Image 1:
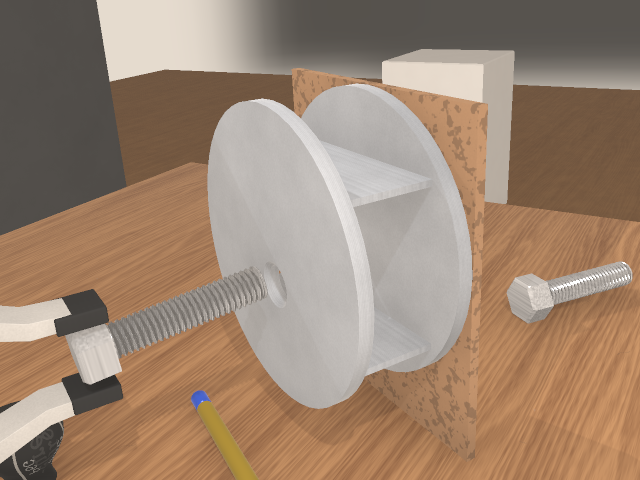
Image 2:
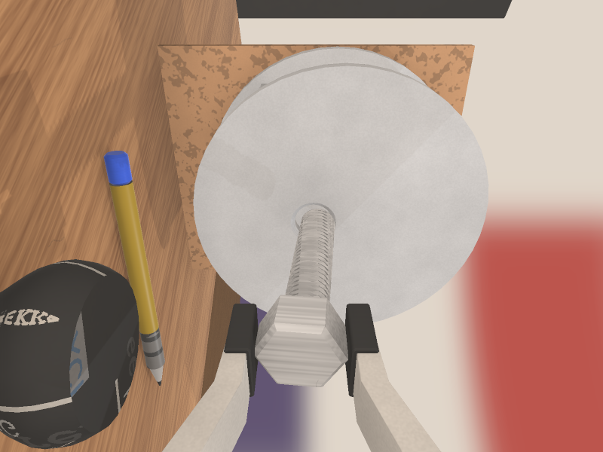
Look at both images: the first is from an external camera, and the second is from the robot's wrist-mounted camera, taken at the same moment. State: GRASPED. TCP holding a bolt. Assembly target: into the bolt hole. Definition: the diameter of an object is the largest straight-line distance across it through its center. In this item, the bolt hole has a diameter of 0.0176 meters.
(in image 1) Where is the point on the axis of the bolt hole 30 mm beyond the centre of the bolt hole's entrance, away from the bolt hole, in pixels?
(212, 303)
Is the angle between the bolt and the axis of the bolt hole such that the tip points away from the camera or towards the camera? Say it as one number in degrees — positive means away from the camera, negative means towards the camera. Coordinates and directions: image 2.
1
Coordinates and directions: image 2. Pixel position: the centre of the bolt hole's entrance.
(313, 222)
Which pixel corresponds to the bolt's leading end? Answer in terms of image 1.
(259, 282)
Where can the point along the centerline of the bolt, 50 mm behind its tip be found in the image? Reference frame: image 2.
(308, 290)
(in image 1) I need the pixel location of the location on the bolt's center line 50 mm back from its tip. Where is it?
(152, 324)
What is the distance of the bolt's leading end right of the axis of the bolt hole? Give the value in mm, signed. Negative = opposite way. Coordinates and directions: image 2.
2.1
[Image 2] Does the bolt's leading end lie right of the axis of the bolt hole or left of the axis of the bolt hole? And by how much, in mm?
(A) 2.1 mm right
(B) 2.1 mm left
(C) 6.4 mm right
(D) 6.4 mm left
A
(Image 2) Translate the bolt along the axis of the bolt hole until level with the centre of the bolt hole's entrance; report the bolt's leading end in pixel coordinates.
(317, 217)
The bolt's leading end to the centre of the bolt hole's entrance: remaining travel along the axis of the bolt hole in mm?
5.9 mm
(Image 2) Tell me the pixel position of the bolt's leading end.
(317, 223)
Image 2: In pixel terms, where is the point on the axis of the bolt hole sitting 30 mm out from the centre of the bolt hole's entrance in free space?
(315, 258)
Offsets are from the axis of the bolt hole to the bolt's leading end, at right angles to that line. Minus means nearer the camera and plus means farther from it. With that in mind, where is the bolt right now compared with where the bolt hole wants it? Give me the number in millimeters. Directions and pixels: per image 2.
-3.1 mm
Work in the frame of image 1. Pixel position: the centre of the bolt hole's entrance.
(275, 284)
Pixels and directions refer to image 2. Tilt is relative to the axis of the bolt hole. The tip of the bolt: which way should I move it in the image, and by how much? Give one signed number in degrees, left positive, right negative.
6°
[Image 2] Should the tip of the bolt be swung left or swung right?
It should be swung left.
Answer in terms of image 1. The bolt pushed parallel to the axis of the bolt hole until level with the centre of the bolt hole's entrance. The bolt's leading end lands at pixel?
(271, 278)
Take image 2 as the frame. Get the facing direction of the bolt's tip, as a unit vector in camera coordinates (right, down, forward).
[0.10, -0.49, 0.86]
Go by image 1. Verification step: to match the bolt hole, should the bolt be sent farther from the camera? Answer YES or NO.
NO
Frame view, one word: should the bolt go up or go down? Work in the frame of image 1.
down
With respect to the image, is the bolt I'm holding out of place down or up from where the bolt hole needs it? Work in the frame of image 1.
up
